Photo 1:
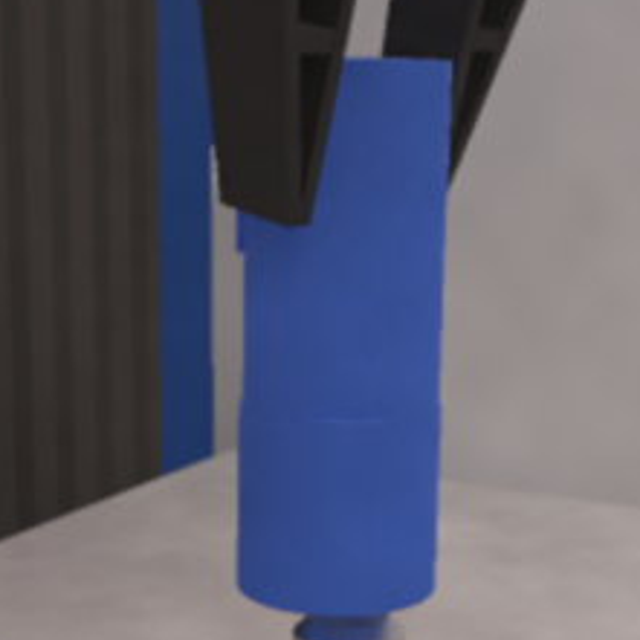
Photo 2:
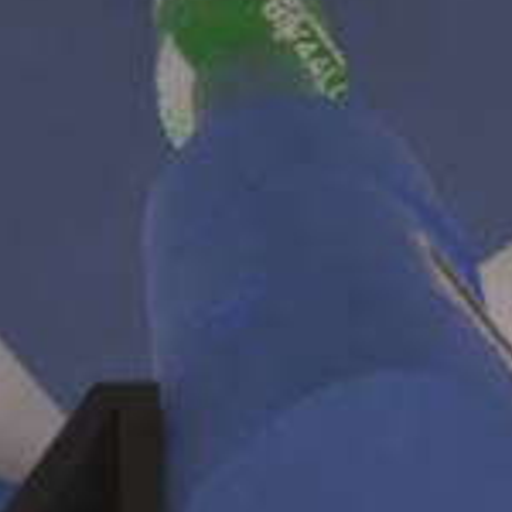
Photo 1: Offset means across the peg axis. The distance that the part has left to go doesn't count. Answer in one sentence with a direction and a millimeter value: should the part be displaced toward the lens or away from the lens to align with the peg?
It should be displaced 1 mm toward the lens.
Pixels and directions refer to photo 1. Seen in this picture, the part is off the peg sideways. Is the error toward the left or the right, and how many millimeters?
Toward the left, 2 mm
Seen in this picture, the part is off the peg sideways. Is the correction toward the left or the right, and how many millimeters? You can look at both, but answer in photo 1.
Toward the right, 2 mm
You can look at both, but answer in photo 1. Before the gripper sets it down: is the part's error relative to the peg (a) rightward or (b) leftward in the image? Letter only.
b
